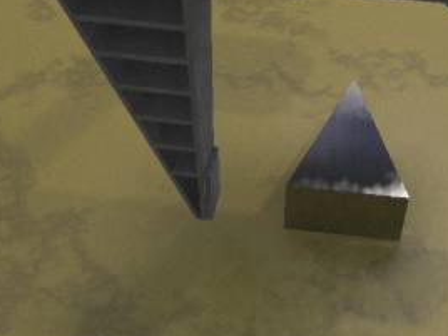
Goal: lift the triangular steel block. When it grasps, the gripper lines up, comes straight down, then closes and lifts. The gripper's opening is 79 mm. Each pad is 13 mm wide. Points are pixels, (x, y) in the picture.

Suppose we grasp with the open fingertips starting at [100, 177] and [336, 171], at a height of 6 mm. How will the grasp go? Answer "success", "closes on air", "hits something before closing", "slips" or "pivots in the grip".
hits something before closing
